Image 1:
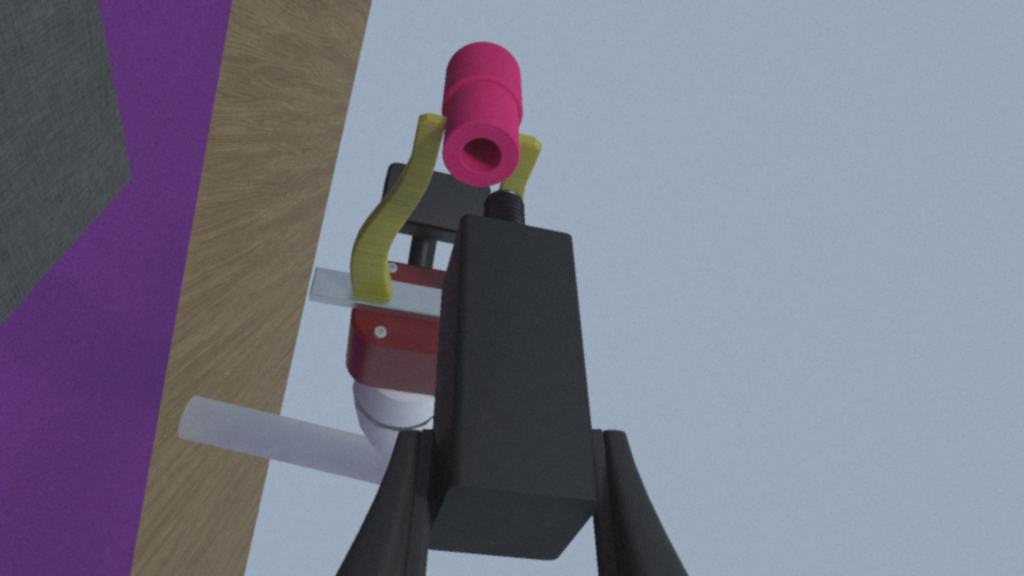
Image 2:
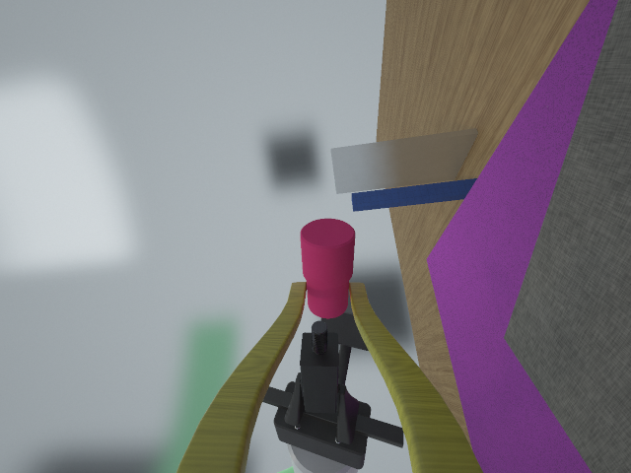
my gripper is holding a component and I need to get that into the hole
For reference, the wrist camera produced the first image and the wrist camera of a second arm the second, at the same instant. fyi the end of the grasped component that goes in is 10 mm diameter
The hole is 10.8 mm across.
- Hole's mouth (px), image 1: [481, 155]
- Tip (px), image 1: [503, 204]
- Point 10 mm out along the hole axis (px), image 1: [480, 177]
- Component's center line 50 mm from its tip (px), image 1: [506, 371]
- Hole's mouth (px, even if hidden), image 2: [327, 302]
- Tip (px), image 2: [319, 326]
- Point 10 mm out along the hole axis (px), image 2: [327, 315]
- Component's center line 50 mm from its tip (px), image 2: [320, 374]
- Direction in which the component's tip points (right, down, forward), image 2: [-0.02, -0.84, -0.54]
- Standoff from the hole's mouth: 25.8 mm
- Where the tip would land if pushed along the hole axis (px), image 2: [318, 296]
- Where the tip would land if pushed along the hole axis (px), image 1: [503, 145]

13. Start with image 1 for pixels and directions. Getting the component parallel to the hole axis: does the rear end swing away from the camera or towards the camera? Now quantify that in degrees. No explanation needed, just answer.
Towards, 1°

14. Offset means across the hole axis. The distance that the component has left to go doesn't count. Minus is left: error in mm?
6.0 mm

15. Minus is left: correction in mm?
-6.0 mm

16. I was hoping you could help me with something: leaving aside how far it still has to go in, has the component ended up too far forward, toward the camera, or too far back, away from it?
forward

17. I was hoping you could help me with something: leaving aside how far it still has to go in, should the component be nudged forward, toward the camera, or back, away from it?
back

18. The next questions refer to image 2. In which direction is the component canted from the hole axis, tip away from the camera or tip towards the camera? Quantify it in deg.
Away, 1°

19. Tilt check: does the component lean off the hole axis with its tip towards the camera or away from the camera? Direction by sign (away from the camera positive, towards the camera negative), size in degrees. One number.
1

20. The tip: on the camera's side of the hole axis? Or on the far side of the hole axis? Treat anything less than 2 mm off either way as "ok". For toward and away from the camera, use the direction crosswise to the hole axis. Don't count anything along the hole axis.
Far side

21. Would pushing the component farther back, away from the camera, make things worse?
Yes

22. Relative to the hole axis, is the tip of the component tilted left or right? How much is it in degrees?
0°
